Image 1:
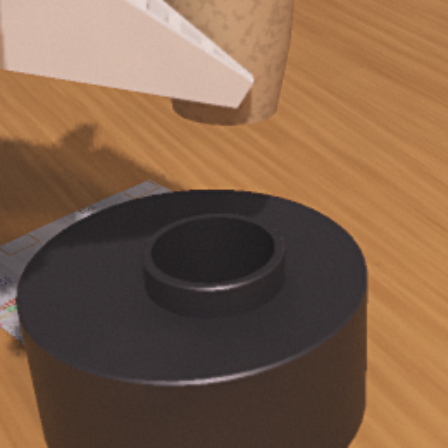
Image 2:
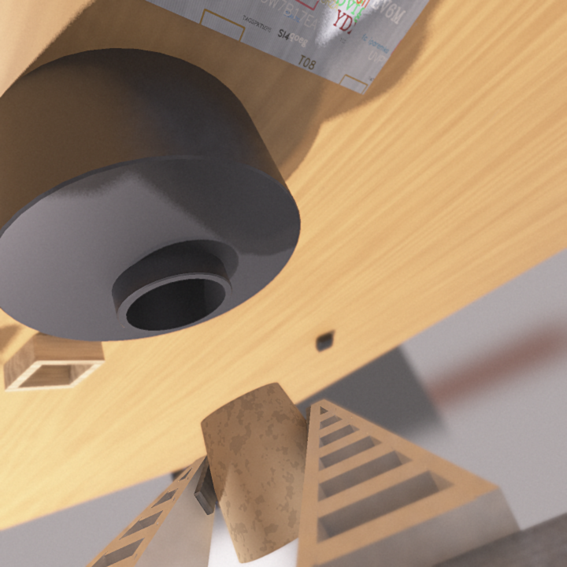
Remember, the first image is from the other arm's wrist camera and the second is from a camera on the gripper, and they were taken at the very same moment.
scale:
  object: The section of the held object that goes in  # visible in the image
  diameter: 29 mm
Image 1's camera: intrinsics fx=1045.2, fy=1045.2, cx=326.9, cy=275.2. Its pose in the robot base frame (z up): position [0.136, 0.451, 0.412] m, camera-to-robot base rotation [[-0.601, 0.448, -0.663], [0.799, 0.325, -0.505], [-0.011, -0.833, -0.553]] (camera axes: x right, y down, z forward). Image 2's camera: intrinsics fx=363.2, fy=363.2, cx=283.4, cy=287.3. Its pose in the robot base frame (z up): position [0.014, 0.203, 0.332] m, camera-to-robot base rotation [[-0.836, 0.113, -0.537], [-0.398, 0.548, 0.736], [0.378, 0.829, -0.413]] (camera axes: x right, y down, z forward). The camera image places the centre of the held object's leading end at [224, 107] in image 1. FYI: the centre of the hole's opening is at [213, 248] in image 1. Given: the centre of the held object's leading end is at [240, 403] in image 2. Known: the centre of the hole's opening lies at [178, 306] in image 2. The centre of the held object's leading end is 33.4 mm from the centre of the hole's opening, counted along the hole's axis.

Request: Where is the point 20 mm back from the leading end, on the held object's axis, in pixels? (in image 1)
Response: [225, 20]
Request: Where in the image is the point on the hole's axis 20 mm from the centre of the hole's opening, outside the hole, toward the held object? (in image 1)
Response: [207, 174]
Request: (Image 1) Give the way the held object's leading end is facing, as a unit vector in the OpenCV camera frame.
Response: [-0.05, 0.88, 0.48]
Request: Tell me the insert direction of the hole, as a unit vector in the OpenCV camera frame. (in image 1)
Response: [0.01, 0.83, 0.55]
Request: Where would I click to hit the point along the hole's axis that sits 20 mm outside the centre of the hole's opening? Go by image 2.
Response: [196, 367]
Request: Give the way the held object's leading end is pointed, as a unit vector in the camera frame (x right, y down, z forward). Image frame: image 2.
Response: [-0.47, -0.81, 0.36]
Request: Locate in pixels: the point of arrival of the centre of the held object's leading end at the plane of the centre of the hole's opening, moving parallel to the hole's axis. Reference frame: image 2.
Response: [205, 301]
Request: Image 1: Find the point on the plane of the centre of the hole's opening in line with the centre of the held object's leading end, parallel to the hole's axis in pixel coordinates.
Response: [233, 232]
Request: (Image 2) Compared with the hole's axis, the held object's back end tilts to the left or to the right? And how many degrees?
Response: right, 6°
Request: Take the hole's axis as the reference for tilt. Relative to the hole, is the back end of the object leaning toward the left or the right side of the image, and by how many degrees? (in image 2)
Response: Toward the right side, 6 degrees
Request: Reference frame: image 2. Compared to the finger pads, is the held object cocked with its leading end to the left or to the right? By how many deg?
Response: left, 5°
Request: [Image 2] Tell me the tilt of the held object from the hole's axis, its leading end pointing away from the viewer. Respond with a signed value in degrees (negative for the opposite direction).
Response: -2
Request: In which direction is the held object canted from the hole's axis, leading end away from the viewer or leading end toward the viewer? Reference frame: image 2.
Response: toward
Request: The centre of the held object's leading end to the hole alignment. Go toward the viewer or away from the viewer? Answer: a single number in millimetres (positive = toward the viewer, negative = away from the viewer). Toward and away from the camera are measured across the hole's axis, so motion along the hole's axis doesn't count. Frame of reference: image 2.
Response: 2.1
